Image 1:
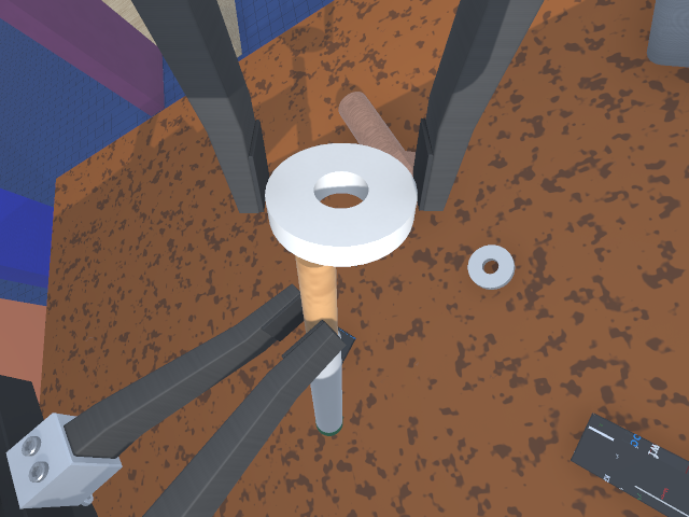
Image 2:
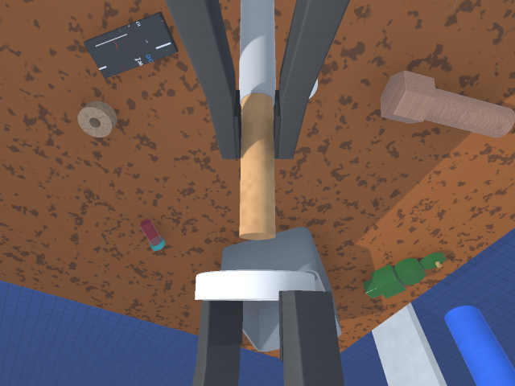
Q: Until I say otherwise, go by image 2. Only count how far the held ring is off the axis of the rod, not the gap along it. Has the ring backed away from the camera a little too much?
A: Yes
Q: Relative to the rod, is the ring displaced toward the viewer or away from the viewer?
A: Away from the viewer
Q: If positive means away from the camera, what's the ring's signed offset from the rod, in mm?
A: +7.3 mm
